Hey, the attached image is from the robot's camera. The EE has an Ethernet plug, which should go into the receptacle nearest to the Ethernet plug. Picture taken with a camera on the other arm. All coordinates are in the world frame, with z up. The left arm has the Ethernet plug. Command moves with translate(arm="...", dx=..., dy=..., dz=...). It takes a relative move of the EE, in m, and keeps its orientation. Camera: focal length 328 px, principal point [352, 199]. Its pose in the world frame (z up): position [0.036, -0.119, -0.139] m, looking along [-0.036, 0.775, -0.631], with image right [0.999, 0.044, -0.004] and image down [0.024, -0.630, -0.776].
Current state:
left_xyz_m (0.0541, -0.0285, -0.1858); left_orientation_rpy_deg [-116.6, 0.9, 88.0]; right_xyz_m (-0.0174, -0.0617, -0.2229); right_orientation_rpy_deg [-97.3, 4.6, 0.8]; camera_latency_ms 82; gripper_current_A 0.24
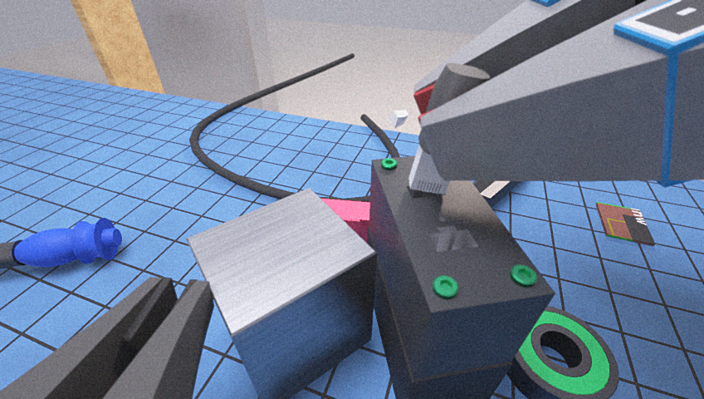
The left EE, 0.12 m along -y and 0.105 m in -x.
translate(arm="left", dx=-0.1050, dy=-0.1200, dz=0.0000)
